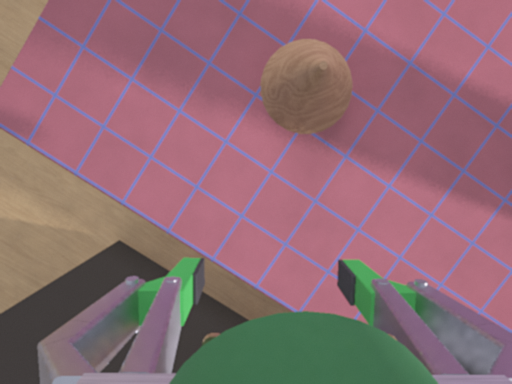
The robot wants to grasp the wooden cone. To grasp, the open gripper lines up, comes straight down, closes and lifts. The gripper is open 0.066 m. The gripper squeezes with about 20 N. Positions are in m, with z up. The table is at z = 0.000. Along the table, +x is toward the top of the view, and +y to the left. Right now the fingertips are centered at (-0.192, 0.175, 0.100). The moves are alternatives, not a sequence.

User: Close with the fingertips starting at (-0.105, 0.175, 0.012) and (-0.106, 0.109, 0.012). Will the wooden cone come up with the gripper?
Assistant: No.

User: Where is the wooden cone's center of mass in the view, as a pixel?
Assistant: (310, 82)

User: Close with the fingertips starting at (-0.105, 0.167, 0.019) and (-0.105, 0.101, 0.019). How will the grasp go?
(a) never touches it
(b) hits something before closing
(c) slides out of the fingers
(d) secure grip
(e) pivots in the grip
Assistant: c
